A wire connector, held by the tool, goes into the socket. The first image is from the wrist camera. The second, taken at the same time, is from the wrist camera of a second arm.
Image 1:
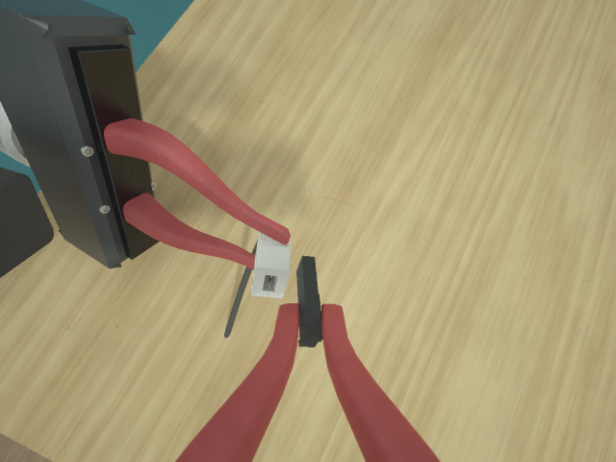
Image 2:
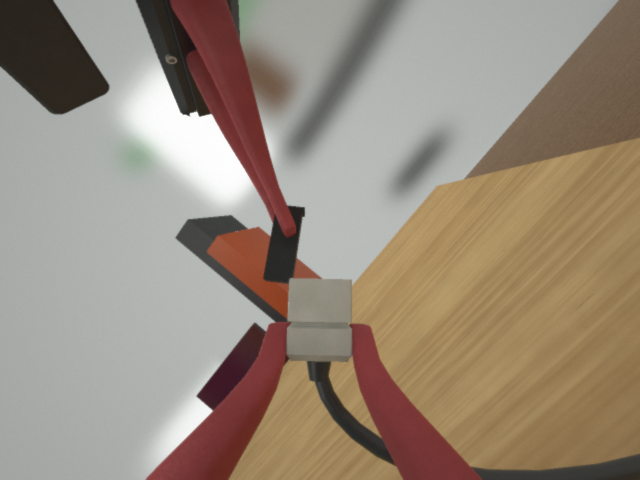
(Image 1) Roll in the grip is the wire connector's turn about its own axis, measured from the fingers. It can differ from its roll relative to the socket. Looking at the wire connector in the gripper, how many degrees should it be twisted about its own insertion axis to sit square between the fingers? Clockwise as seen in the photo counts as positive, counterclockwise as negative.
-13°
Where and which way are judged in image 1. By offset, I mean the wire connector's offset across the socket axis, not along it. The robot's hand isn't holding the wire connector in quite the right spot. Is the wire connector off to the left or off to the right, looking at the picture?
It's off to the right.
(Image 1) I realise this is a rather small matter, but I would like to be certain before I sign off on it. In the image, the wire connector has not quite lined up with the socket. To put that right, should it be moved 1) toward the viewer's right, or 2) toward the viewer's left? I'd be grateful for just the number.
2
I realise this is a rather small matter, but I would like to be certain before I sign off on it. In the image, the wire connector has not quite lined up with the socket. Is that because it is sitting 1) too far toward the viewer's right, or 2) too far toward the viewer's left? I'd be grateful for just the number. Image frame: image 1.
1
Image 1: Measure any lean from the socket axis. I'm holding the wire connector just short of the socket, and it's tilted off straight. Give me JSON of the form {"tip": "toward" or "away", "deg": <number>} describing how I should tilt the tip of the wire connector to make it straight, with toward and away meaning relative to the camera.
{"tip": "away", "deg": 6}
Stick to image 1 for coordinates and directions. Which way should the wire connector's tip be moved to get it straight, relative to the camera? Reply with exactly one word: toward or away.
away
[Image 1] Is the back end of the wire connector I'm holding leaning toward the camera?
No.
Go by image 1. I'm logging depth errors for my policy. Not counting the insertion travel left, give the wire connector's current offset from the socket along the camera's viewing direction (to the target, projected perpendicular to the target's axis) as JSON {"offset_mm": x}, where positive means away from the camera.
{"offset_mm": -13}
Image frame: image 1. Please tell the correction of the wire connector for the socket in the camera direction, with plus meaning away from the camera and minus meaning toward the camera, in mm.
+13 mm
